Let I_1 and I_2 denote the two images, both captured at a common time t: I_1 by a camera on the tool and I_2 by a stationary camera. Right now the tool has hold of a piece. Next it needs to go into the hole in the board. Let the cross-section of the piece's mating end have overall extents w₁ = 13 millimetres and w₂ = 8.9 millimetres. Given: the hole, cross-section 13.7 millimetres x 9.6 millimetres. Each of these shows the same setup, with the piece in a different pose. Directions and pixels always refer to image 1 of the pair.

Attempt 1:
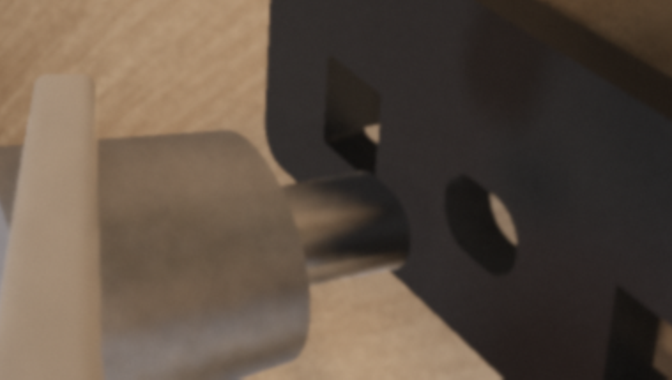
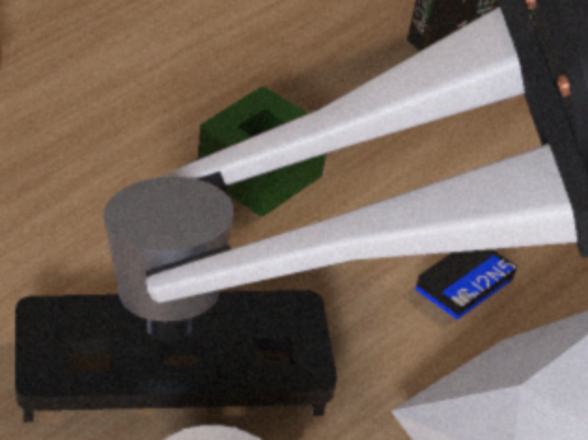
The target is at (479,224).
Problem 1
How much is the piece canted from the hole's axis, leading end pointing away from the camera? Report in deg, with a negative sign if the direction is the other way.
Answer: -3

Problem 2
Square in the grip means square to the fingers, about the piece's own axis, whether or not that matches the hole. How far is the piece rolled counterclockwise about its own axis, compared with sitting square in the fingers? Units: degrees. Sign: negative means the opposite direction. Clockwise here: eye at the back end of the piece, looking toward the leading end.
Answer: 0

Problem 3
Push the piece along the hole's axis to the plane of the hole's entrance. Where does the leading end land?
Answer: (458,200)

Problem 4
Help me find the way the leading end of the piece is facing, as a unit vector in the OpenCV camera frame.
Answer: [0.94, -0.12, 0.31]

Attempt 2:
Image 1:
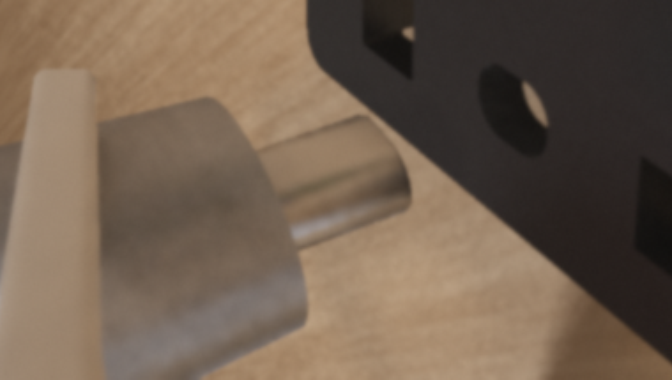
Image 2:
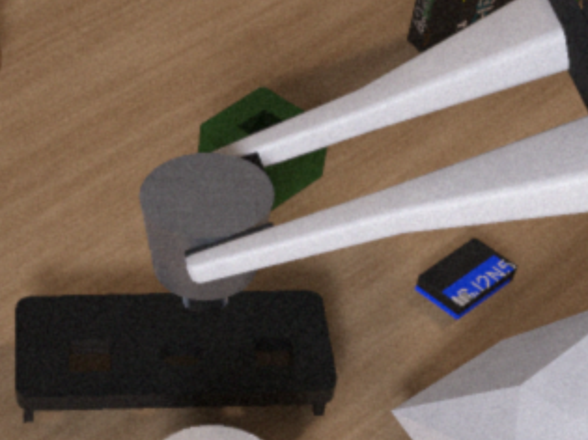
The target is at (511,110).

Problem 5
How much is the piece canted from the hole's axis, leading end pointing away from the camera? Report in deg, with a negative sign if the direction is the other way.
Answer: -8

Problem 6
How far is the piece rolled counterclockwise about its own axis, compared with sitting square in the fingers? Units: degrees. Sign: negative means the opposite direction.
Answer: -6

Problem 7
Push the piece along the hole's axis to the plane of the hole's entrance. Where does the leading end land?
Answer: (542,116)

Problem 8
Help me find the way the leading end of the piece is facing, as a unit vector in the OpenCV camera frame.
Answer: [0.93, -0.30, 0.20]

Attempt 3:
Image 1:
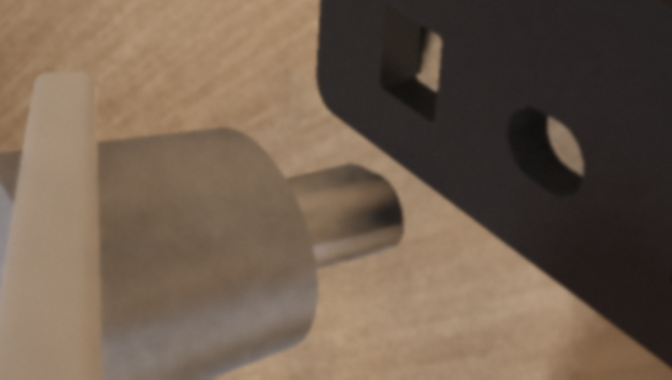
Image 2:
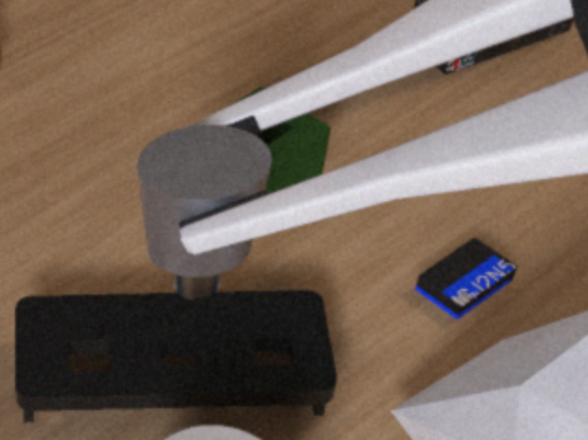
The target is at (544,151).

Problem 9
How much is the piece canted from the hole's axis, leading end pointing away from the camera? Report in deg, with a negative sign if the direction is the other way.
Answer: -1

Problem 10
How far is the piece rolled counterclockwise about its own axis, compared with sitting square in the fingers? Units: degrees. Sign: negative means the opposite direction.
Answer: 11

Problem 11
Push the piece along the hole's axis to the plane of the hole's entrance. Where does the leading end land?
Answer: (560,156)

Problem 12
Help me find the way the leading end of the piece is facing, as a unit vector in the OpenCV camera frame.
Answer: [0.91, -0.15, 0.38]

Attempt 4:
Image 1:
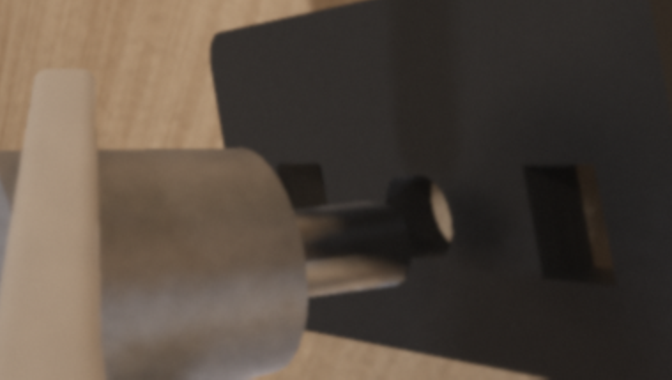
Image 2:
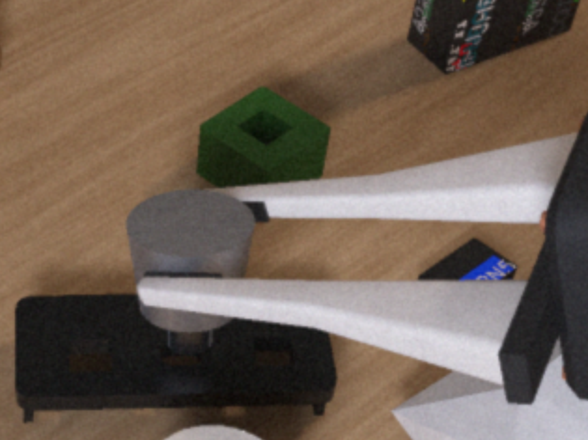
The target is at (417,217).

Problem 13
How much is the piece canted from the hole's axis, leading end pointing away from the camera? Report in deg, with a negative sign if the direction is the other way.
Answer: -2

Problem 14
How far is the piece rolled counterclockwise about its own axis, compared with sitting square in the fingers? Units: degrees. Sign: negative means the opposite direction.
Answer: 24

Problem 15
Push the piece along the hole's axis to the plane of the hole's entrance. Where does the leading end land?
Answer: (428,232)

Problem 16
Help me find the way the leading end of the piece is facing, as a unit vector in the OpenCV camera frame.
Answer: [0.95, -0.06, 0.30]

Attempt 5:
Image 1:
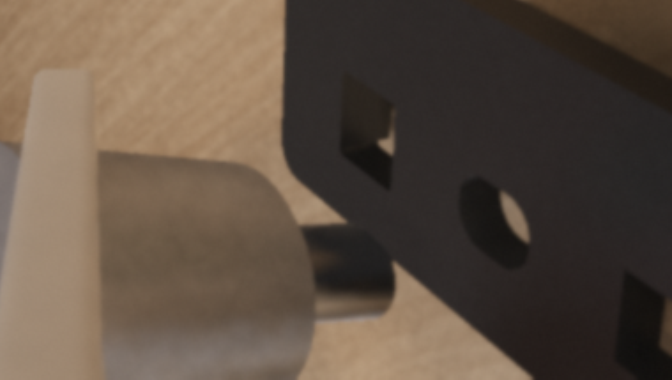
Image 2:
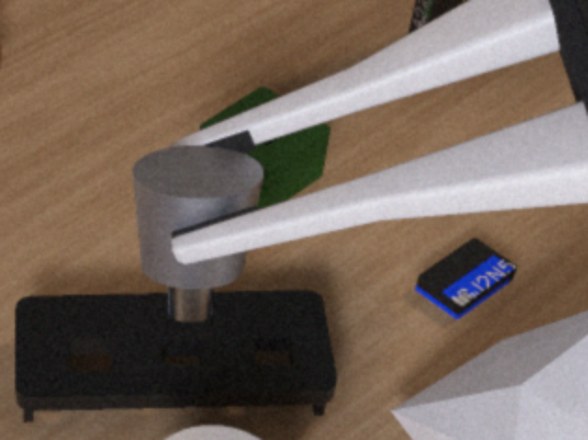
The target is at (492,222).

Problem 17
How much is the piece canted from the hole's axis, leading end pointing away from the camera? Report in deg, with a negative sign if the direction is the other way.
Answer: 7

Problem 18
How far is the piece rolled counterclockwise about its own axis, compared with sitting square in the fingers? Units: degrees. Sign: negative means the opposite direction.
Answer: 0

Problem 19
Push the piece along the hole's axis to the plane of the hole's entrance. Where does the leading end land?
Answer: (497,235)

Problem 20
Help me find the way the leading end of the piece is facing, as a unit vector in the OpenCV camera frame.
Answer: [0.90, 0.05, 0.44]

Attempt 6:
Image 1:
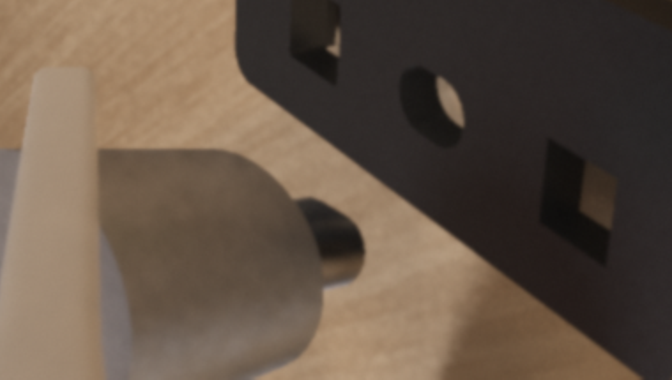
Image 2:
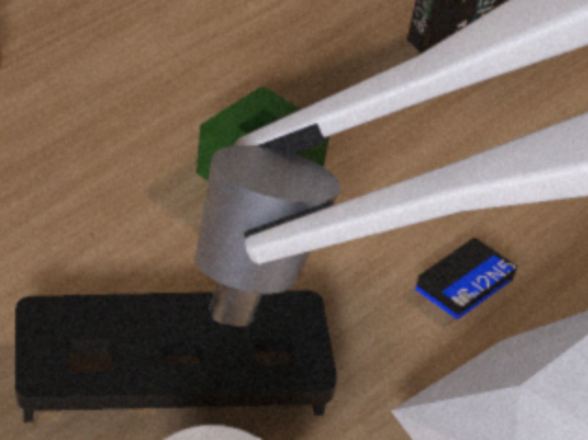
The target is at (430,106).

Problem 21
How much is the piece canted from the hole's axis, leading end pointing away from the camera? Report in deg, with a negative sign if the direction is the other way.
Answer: 17

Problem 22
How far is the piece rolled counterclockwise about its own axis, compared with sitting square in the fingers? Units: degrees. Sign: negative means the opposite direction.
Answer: -1

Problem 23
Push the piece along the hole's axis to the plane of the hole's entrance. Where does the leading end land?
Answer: (483,197)

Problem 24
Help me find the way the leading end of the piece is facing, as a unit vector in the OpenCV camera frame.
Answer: [0.77, -0.01, 0.64]
